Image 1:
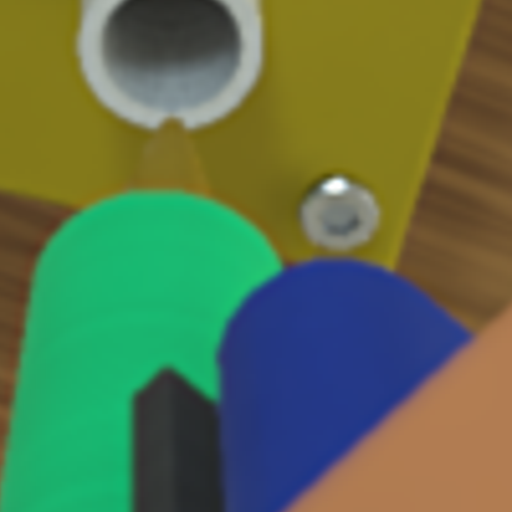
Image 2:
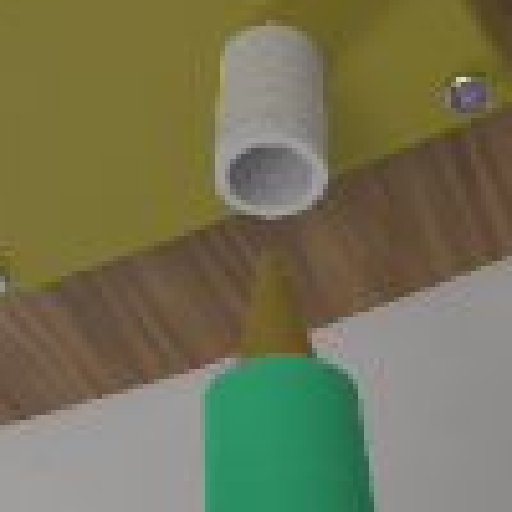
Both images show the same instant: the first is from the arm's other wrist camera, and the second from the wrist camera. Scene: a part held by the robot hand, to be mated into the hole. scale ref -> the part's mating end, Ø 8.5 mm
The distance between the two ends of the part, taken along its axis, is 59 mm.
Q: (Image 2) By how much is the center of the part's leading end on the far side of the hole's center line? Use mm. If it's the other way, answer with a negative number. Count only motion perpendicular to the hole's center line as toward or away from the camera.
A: 0.0
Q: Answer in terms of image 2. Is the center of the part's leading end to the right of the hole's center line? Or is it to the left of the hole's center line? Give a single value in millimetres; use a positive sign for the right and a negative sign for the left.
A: 0.0
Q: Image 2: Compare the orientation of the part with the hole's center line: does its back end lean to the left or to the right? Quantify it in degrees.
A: Right, 3°
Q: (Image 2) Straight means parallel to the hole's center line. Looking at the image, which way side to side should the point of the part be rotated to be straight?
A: Right
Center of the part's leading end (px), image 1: [172, 129]
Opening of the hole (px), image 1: [171, 47]
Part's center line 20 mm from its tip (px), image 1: [158, 327]
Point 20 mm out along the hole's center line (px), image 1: [173, 204]
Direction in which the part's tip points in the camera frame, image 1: [0.06, -0.33, 0.94]
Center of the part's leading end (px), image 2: [269, 255]
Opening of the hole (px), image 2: [270, 177]
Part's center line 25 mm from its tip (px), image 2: [286, 469]
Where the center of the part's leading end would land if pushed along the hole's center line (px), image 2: [270, 177]
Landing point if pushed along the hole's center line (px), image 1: [171, 46]
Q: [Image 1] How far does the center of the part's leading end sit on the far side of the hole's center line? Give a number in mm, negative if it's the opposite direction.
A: 0.0
